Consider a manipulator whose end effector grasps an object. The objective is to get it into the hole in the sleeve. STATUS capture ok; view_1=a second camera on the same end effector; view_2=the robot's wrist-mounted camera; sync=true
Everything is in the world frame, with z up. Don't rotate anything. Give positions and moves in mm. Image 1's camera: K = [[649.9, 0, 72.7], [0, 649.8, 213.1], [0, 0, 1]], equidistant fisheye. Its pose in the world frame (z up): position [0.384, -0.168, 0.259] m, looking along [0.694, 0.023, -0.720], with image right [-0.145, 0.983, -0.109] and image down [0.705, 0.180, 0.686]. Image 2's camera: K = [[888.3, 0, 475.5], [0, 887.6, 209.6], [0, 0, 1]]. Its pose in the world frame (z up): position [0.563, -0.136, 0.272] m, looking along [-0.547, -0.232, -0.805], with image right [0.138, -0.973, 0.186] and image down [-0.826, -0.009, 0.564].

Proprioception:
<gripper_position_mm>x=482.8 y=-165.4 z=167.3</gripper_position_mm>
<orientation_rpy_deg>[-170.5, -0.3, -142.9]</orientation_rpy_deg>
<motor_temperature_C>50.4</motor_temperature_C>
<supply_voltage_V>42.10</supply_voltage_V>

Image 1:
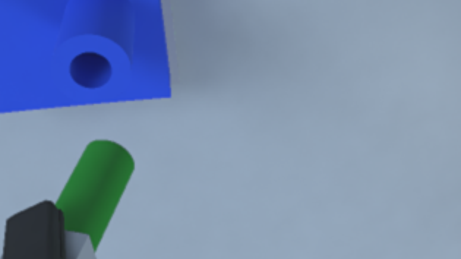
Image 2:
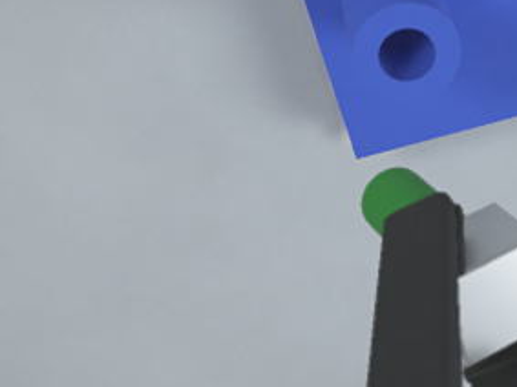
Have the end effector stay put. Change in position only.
x=0.0 y=0.0 z=0.0

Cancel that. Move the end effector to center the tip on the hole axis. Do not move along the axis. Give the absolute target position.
x=489.3 y=-173.3 z=167.3
